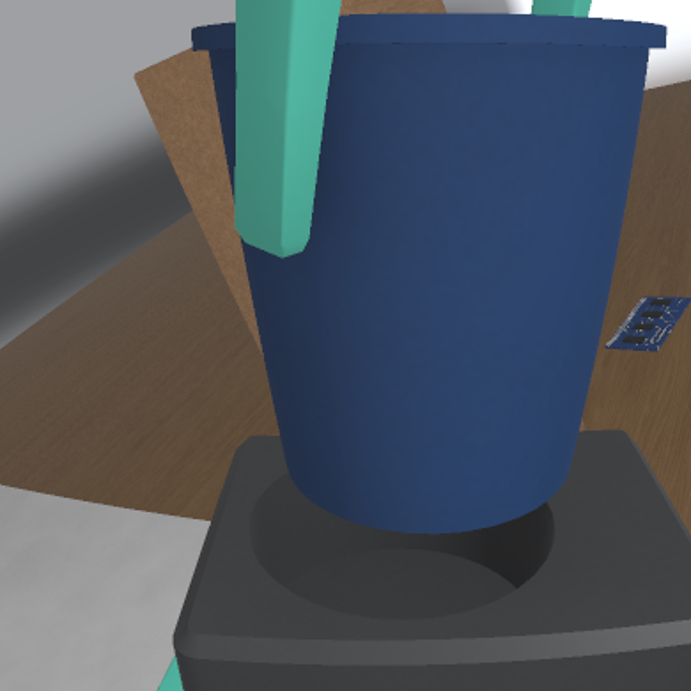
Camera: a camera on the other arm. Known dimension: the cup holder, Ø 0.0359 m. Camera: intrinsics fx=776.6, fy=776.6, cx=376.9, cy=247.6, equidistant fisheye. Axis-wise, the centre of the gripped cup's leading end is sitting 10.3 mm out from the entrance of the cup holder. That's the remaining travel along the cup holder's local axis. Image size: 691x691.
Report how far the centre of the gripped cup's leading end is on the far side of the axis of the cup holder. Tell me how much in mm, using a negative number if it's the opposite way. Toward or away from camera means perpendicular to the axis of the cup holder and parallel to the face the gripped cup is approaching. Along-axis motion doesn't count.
-1.8
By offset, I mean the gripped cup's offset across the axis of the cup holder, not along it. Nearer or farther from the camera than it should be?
nearer
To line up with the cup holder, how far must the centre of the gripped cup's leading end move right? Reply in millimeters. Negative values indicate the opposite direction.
-2.9
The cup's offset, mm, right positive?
2.9 mm
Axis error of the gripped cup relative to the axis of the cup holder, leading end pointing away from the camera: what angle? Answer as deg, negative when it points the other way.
0.0
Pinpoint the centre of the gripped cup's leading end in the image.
(428,451)
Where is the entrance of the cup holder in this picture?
(401,518)
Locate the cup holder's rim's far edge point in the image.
(404,445)
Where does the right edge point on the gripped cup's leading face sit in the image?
(568,449)
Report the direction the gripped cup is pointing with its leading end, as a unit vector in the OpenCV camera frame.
[0.02, 0.97, 0.26]
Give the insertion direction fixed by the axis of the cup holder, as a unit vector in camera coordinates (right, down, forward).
[0.01, 0.97, 0.26]
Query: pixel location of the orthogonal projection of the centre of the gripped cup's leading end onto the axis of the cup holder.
(402,443)
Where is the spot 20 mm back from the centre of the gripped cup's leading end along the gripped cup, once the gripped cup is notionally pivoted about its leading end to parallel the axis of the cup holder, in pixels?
(431,276)
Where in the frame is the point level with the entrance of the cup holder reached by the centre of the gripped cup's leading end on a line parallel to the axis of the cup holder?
(426,527)
